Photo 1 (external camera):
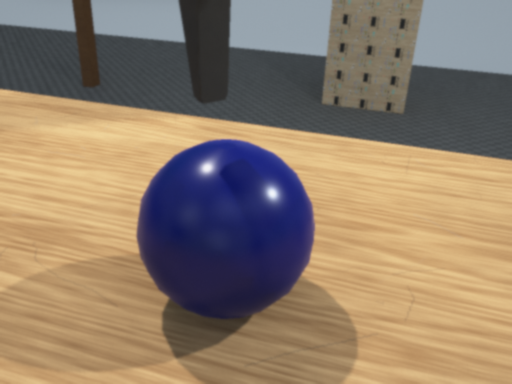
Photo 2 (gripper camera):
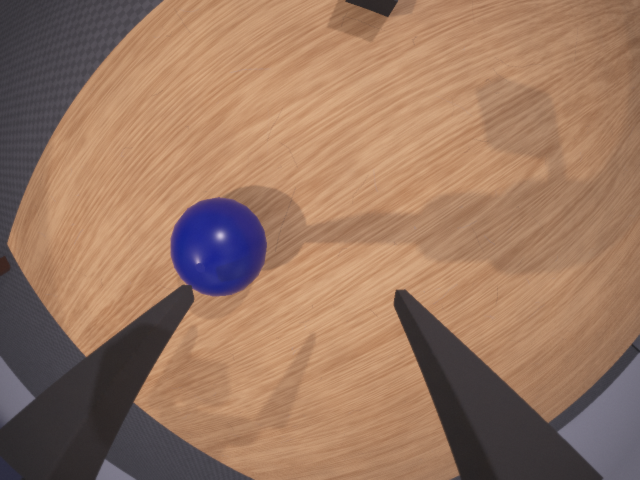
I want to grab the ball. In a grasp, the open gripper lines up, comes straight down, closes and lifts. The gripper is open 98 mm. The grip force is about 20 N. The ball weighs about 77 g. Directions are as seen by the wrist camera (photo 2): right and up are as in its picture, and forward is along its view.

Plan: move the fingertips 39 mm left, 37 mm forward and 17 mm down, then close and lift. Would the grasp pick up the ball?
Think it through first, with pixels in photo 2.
Open fingertips: [168, 303] and [314, 312]
Their height above the table: 49 mm
Way in: clear.
Between the pads: nothing. They close 4 mm to the side of it.
Answer: No

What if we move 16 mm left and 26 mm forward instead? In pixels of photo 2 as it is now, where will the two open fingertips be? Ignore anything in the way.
[188, 283] and [354, 288]

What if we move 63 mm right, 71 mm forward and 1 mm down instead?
[321, 277] and [447, 276]
